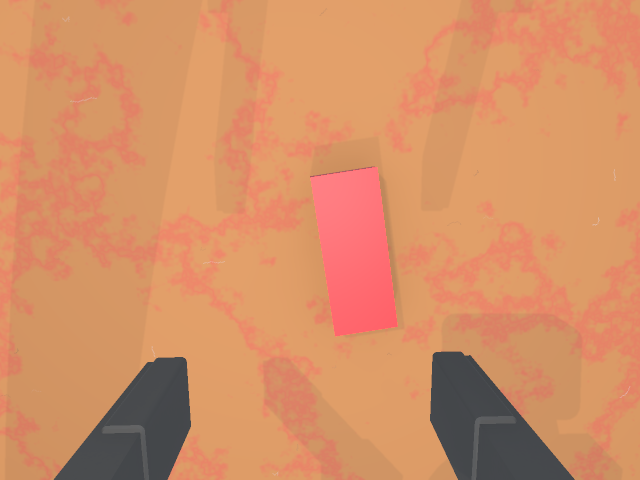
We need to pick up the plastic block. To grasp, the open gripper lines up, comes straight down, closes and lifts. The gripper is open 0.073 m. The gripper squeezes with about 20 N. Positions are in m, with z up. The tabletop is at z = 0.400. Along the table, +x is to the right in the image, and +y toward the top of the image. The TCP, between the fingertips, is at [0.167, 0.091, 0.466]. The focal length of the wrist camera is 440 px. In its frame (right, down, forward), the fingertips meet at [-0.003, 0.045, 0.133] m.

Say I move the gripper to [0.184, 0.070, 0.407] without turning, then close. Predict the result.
The fingers miss it, and close on air.

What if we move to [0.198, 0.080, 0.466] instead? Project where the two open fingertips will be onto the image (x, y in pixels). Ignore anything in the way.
[291, 424] and [527, 418]

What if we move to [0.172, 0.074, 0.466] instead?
[209, 443] and [444, 437]

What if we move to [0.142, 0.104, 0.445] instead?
[128, 326] and [342, 322]

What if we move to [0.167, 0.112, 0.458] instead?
[192, 316] and [427, 312]
